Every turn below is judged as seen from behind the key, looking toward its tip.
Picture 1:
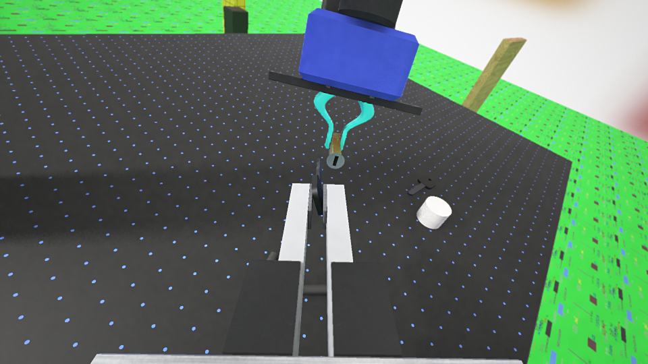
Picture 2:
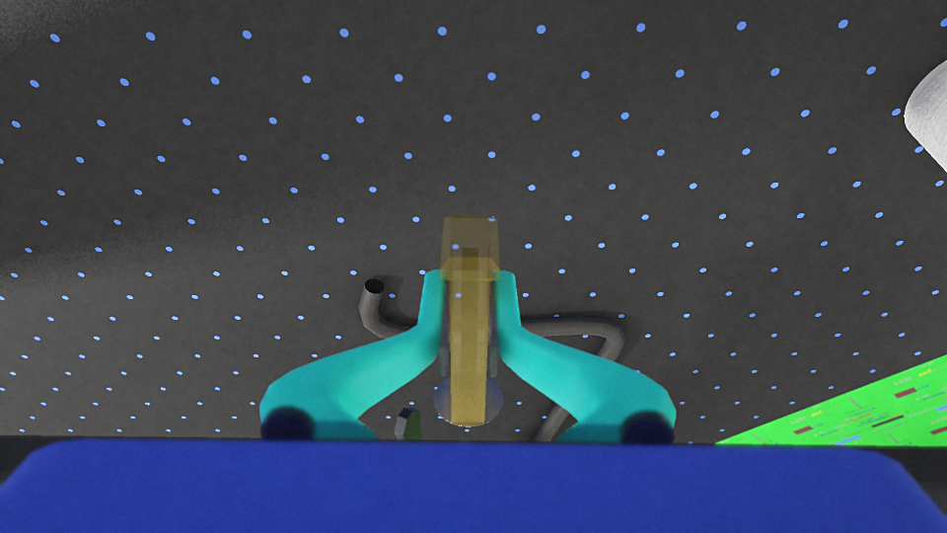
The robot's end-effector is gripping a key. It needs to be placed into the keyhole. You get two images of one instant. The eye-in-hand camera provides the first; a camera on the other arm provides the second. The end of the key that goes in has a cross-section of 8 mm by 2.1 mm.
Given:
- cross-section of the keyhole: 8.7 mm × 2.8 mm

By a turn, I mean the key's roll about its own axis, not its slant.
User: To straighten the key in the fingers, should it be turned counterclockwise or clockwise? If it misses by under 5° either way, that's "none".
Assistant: clockwise
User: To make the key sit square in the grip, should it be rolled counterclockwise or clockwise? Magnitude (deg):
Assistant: clockwise, 14°
